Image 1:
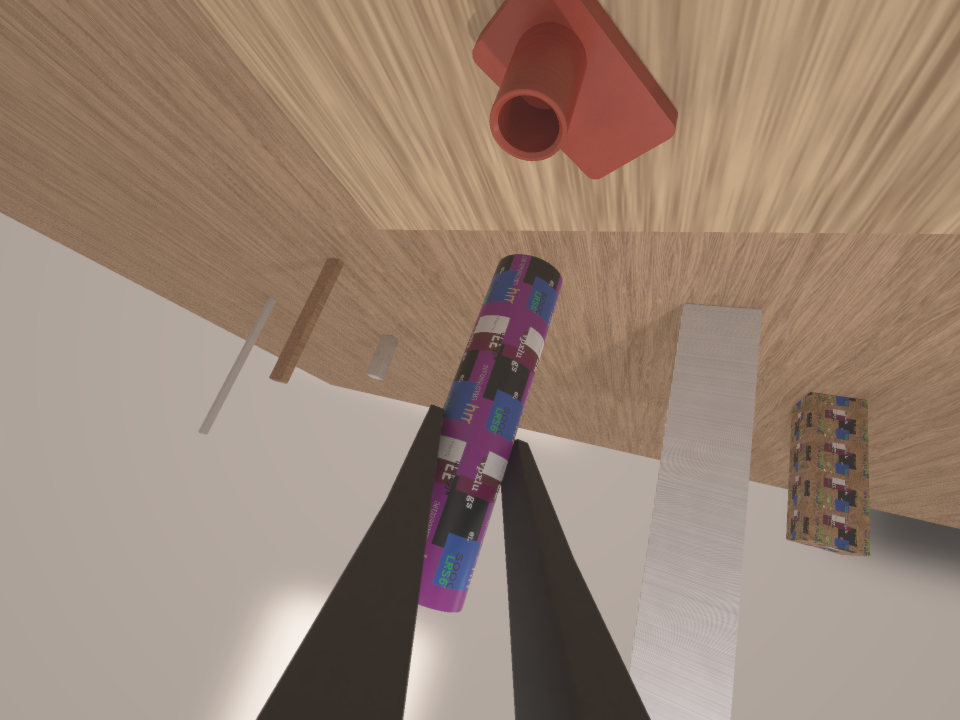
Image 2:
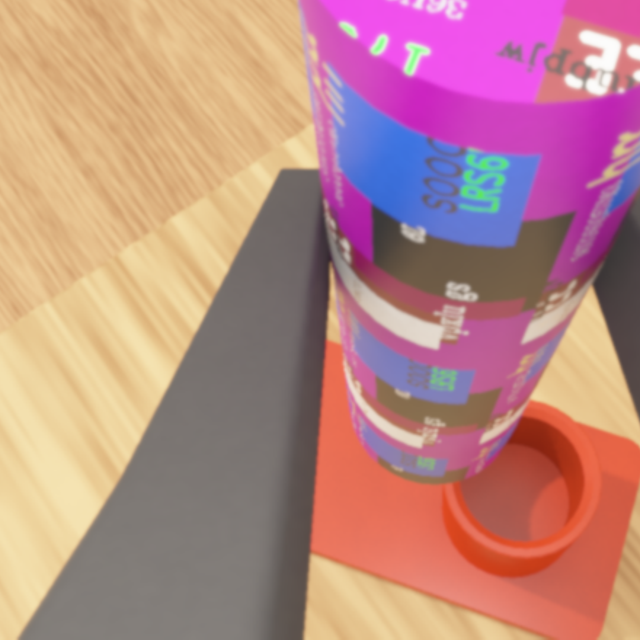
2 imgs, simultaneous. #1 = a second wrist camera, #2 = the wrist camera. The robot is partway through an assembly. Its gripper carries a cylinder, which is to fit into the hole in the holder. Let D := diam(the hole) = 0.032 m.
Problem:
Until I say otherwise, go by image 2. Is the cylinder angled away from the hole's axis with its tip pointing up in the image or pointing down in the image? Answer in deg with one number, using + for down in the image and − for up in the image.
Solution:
-1

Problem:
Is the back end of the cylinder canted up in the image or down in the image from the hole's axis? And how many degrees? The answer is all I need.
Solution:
Down, 1 degree

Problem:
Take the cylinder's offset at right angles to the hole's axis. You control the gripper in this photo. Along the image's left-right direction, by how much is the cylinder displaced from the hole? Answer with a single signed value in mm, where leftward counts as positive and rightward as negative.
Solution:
+23 mm

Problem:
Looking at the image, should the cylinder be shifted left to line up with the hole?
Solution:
No

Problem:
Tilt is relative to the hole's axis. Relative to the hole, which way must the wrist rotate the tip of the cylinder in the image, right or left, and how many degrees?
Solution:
Right, 3 degrees

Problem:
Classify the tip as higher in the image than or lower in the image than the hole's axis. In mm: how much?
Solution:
Lower, 1 mm

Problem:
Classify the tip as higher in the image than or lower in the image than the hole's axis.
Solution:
Lower
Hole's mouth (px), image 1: [527, 128]
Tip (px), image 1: [529, 276]
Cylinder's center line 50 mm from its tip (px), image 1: [495, 375]
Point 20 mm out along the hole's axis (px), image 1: [516, 158]
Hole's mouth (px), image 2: [522, 475]
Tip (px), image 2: [433, 400]
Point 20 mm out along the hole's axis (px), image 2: [529, 459]
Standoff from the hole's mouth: 79 mm
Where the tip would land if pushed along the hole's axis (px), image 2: [433, 481]
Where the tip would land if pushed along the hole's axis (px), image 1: [567, 147]

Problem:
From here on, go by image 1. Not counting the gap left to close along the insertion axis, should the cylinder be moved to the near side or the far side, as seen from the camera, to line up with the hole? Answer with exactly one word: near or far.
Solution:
near

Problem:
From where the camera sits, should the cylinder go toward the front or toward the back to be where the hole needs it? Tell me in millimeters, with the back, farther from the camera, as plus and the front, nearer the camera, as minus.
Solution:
-3 mm
